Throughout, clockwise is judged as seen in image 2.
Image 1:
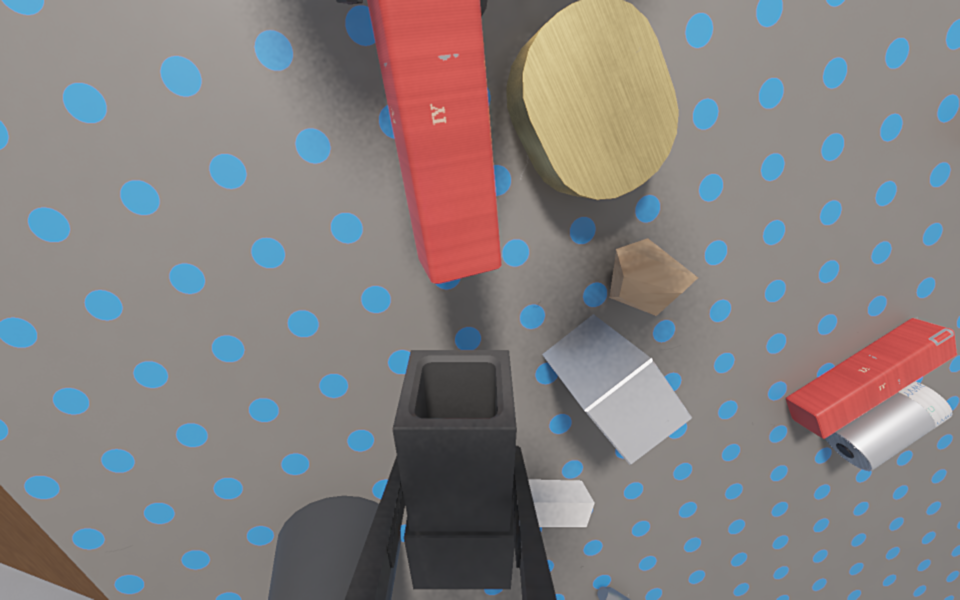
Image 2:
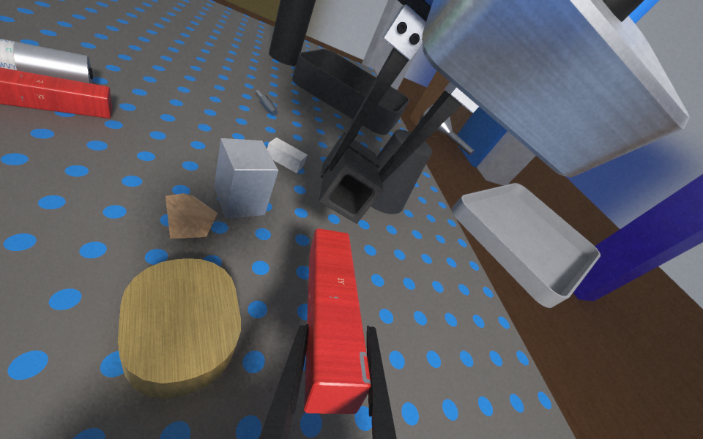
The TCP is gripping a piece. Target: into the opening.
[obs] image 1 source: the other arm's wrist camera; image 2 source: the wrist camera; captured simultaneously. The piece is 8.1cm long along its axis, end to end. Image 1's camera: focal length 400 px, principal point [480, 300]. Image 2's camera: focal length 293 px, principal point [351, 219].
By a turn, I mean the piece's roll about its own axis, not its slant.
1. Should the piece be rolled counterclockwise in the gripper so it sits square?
Yes
